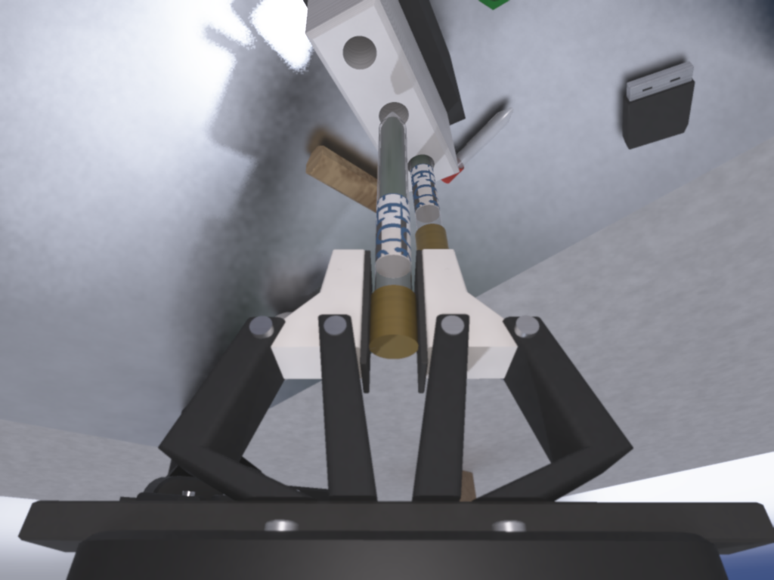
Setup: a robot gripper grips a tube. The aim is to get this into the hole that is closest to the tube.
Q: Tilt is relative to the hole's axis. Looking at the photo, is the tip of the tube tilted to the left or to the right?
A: To the right.
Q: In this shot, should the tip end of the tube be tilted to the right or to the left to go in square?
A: It should be tilted to the left.
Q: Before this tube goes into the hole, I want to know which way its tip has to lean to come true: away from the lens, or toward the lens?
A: Toward the lens
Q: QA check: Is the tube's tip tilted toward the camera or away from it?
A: The tip is tilted 2° away from the camera.
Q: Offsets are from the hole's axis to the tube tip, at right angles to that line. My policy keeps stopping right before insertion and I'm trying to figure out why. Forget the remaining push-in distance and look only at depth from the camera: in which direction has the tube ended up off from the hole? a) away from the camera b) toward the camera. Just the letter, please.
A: b
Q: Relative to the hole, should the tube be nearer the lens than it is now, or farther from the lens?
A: Farther
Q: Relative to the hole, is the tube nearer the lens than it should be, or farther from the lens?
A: Nearer
